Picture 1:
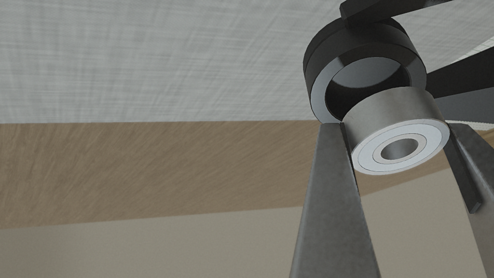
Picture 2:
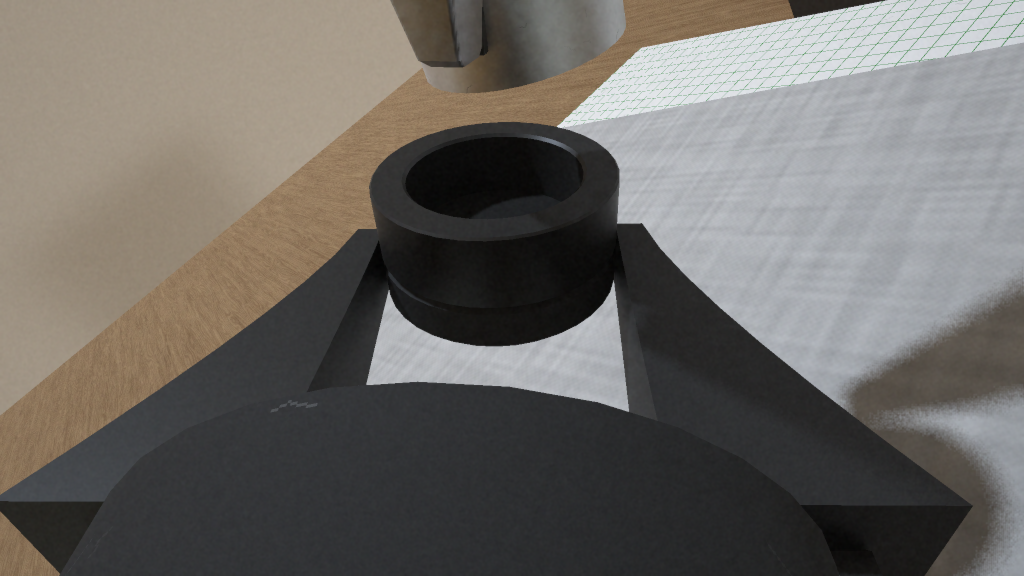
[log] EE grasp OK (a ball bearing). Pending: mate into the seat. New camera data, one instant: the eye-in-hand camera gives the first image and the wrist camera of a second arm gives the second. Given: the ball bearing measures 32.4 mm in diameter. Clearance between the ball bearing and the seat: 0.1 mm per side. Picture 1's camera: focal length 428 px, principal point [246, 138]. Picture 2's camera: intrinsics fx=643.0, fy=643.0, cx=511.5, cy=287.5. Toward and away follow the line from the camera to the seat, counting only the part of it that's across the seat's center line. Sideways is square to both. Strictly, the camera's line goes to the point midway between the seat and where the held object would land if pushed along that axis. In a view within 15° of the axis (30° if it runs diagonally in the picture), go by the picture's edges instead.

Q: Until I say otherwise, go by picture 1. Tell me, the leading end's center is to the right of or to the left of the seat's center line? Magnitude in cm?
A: right, 0.30 cm
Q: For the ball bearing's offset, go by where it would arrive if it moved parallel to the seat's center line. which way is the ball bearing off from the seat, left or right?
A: right
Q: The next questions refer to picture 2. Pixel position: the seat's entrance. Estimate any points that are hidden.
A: [494, 171]
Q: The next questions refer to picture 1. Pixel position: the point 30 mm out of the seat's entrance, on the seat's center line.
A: [387, 147]
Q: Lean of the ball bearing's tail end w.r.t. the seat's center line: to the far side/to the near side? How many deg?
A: far side, 12°
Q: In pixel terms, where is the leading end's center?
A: [386, 118]
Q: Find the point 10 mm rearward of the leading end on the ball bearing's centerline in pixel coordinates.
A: [396, 142]
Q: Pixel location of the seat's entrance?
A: [367, 92]
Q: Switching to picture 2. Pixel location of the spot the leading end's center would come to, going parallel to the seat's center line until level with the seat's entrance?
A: [528, 176]
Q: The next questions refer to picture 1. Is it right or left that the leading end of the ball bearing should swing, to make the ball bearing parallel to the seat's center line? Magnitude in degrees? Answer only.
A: right, 1°
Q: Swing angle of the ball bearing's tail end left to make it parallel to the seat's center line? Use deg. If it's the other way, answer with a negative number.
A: 1
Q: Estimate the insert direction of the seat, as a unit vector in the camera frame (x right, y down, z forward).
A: [-0.03, -0.70, 0.72]
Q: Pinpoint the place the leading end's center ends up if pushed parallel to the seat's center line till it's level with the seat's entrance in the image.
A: [371, 79]
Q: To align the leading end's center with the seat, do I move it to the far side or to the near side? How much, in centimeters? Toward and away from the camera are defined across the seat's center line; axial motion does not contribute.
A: far side, 0.60 cm
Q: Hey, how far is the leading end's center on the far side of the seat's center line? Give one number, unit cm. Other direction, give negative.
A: -0.60
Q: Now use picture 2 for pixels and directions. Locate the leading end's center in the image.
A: [523, 45]
